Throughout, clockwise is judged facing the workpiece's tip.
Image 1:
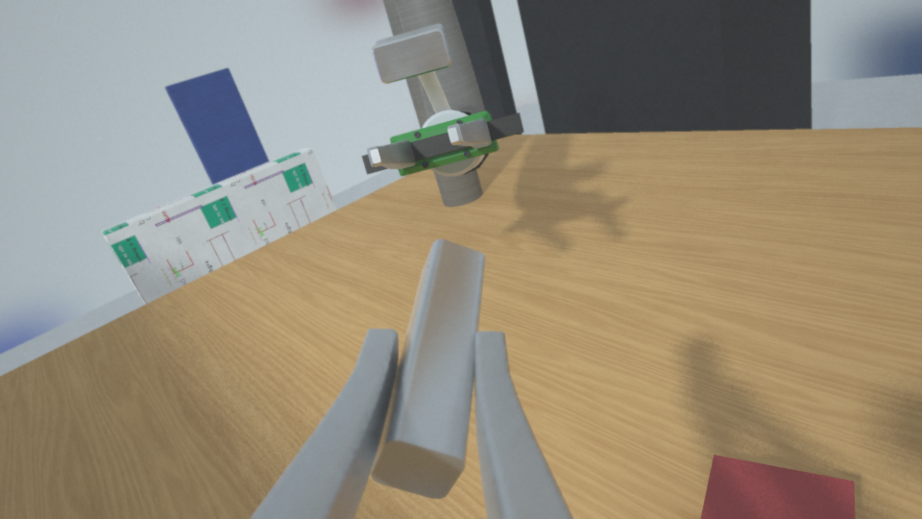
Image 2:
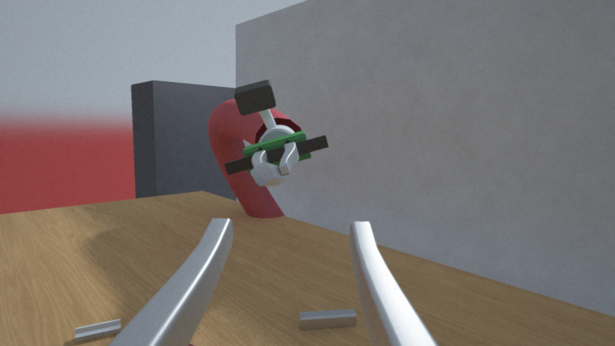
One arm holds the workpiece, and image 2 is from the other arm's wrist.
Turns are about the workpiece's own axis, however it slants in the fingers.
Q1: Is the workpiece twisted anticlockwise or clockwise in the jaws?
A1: anticlockwise
